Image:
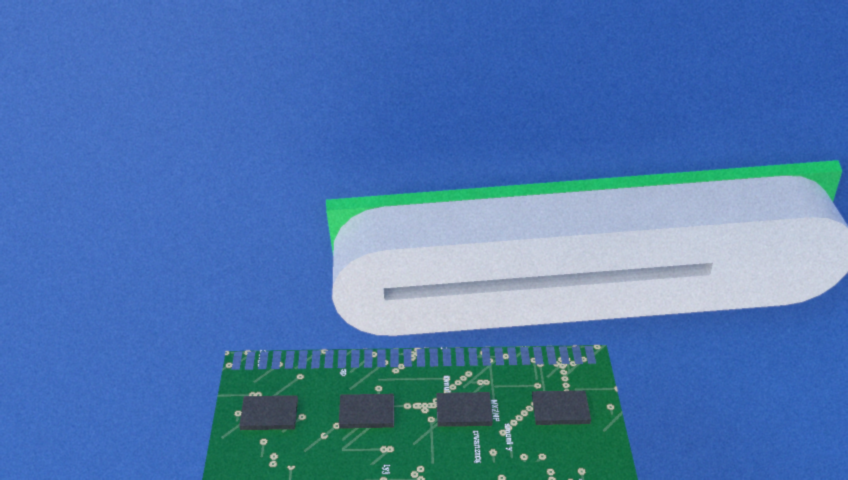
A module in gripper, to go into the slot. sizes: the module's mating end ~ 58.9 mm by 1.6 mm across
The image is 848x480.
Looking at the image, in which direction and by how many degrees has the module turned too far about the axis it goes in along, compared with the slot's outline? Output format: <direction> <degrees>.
clockwise 3
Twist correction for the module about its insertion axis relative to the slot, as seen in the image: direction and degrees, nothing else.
counterclockwise 3°
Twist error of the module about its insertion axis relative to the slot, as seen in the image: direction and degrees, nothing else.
clockwise 3°
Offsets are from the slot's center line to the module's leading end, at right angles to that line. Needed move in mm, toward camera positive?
-13.5 mm
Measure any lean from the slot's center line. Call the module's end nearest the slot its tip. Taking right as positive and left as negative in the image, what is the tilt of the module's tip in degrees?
2°
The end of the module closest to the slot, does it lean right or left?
It leans right.
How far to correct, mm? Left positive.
-23.5 mm
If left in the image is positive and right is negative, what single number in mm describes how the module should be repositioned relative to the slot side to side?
-23.5 mm
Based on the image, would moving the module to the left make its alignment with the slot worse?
Yes
